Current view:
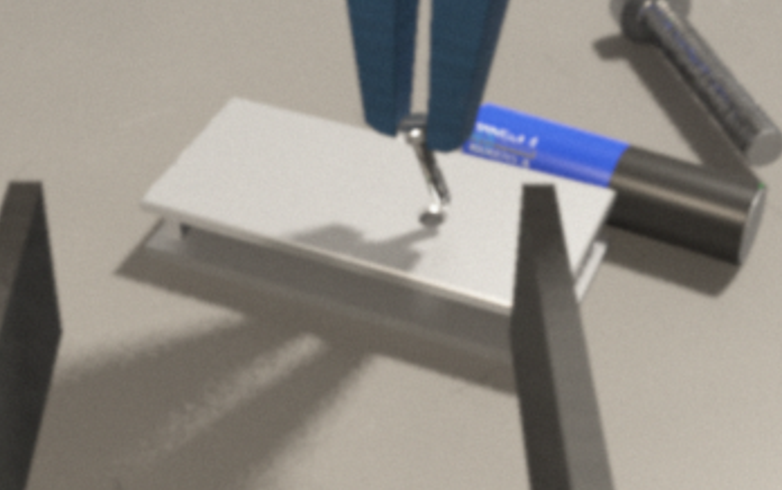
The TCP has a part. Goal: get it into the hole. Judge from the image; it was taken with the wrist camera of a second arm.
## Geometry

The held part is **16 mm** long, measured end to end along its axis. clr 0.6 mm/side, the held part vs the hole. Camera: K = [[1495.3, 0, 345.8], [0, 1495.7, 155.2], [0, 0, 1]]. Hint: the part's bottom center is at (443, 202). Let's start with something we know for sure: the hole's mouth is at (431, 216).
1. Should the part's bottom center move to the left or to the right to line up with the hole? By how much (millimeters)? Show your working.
Bottom at (443, 202), hole at (431, 216)
Gap along the axis ≈ 4.3 mm
Pushed straight in, it lands at (443, 224)
Its miss has a component of 12.1 px to the right
Scale that way ≈ 6.26 px/mm
Offset = 12.1 / 6.26 = 1.9 mm
Answer: left, 1.9 mm
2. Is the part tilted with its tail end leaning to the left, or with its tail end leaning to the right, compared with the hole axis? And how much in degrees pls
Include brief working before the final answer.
Bottom at (443, 202)
10 mm back along its center line: (424, 153)
If it were straight, that would be at (444, 152)
The difference has a component of 19.6 px to the left
At about 6.51 px/mm, that's 19.6 / 6.51 = 3.0 mm
Its tail end leans asin(3.0 / 10) = 17° that way, so its bottom points to the right
Answer: left, 17 deg
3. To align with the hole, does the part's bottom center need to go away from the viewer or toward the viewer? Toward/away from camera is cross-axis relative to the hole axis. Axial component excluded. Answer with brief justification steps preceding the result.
Bottom at (443, 202), hole at (431, 216)
Gap along the axis ≈ 4.3 mm
Pushed straight in, it lands at (443, 224)
Its miss has a component of 7.6 px toward the viewer
Scale that way ≈ 3.96 px/mm
Offset = 7.6 / 3.96 = 1.9 mm
Answer: away
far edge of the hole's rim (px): (431, 208)
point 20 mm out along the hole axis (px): (432, 114)
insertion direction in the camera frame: [0.02, 0.80, 0.60]
